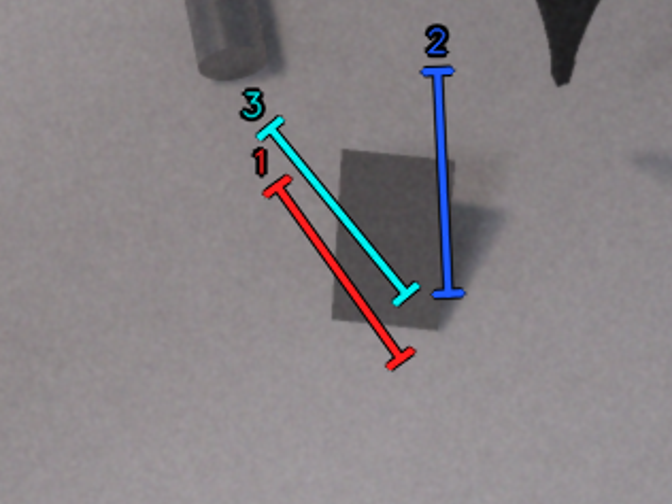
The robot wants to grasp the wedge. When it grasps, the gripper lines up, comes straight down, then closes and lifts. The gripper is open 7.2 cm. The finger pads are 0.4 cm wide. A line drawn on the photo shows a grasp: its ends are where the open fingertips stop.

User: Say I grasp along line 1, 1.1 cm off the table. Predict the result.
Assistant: It slips out of the fingers as they lift.
